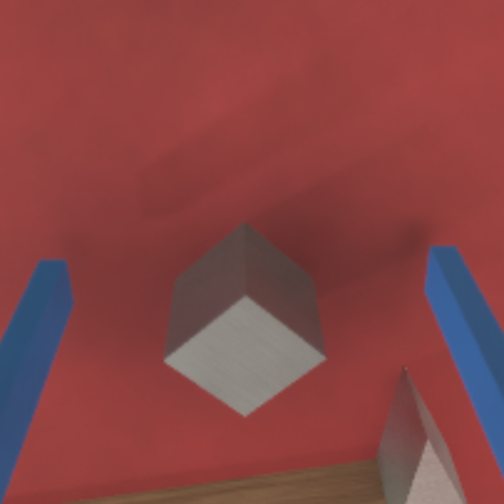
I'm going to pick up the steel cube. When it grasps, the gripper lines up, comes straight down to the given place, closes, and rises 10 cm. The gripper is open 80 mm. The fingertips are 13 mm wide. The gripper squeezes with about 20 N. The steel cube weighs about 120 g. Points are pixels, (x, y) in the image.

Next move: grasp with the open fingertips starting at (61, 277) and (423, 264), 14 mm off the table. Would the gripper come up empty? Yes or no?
Yes
